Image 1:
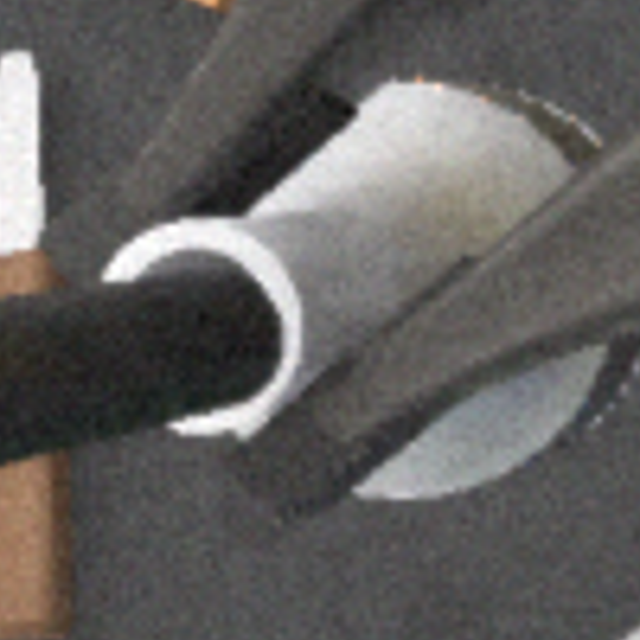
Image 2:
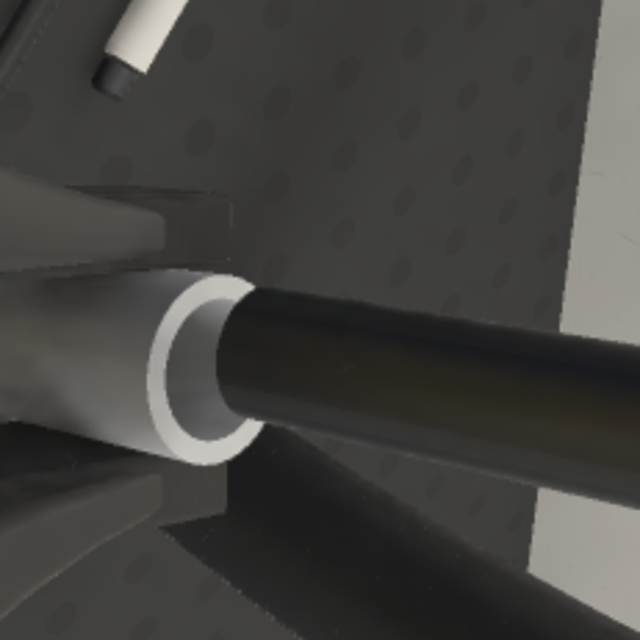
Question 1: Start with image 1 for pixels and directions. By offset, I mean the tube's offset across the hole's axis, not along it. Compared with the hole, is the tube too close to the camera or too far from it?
Too close
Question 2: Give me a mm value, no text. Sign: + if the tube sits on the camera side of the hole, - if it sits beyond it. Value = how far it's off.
3.4
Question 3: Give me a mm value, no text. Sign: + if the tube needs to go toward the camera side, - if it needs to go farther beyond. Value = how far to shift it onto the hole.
-3.4
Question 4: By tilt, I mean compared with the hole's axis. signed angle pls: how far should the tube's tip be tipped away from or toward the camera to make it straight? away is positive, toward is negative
+5°
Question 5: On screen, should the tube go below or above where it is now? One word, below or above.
above
